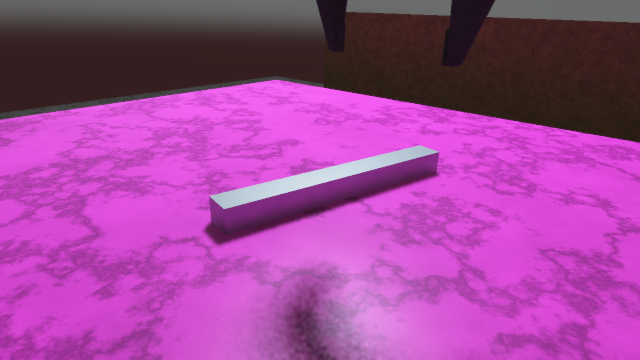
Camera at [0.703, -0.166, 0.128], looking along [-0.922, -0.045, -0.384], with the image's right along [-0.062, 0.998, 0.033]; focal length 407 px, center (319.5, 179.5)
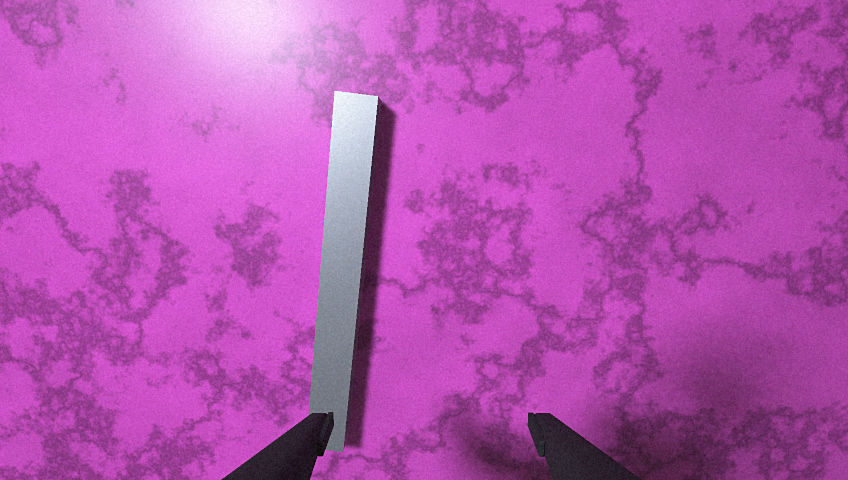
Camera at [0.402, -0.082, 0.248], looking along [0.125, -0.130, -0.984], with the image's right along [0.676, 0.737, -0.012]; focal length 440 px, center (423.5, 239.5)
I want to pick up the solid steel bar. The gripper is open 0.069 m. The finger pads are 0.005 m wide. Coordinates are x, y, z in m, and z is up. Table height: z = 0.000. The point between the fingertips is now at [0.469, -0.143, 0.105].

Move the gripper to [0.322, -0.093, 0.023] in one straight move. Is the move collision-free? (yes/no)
yes
